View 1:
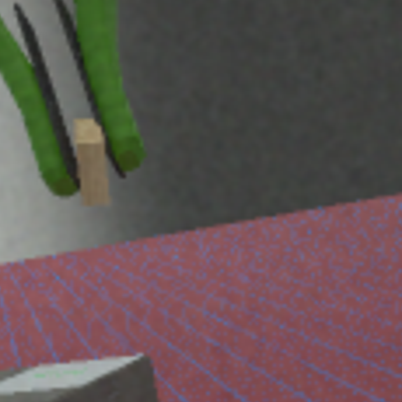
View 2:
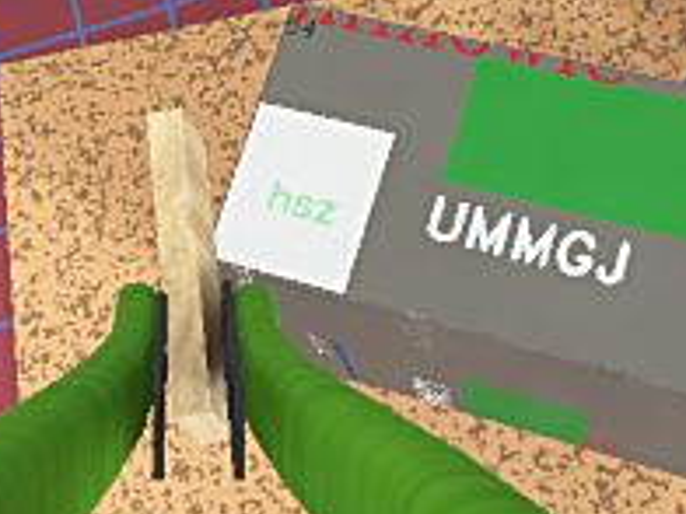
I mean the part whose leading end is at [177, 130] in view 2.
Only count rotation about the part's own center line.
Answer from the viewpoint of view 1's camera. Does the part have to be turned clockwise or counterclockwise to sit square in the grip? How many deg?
18° counterclockwise

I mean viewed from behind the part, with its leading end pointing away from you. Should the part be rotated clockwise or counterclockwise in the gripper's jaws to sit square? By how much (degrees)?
18° clockwise

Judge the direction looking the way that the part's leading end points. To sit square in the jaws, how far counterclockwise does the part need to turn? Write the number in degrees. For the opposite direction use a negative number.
-18

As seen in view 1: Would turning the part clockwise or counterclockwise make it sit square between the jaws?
Counterclockwise

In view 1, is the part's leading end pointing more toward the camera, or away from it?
Toward
